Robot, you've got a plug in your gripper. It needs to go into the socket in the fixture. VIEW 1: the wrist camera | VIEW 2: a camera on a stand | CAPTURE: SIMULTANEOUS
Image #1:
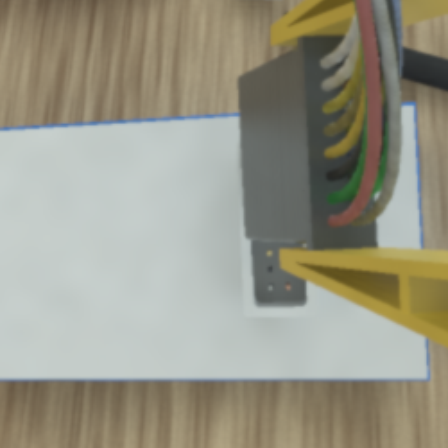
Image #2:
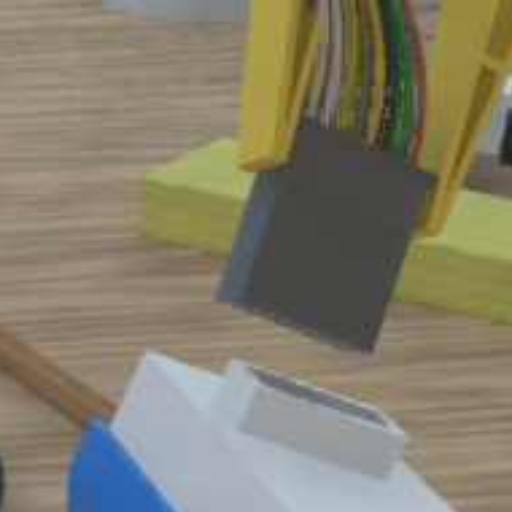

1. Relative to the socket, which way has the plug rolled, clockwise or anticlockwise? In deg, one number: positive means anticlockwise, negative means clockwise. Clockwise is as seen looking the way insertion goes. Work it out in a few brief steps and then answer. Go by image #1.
Across its leading end, its midline runs from [261, 74] to [269, 238]
Matched to the socket, that would run from [262, 74] to [268, 238]
So it's rolled about 0°
Answer: 0
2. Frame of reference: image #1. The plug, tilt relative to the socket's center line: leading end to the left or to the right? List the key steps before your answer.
Leading end at [265, 156]
20 mm back along its center line: [311, 147]
If it were straight, that would be at [263, 145]
The difference has a component of 48.1 px to the right
At about 7.2 px/mm, that's 48.1 / 7.2 = 6.7 mm
Its rear end leans asin(6.7 / 20) = 20° that way, so its leading end points to the left
Answer: Left
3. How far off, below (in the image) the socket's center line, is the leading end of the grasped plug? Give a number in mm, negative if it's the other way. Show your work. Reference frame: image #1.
Leading end at [265, 156], socket at [276, 227]
Gap along the axis ≈ 9.6 mm
Pushed straight in, it lands at [266, 160]
Its miss has a component of 66.4 px toward the top of the picture
Scale that way ≈ 5.78 px/mm
Offset = 66.4 / 5.78 = 11.5 mm
Answer: -11.5
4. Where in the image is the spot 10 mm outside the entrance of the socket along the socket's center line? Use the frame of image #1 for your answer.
[276, 226]
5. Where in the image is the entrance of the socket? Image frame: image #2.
[320, 398]
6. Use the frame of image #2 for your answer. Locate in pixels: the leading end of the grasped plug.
[293, 327]
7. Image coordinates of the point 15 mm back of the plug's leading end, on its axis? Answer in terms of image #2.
[324, 236]
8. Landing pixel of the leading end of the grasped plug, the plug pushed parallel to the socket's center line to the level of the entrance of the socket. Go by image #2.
[266, 381]
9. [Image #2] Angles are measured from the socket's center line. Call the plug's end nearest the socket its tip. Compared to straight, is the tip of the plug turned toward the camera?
Yes
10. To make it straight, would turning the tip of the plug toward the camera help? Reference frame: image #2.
No
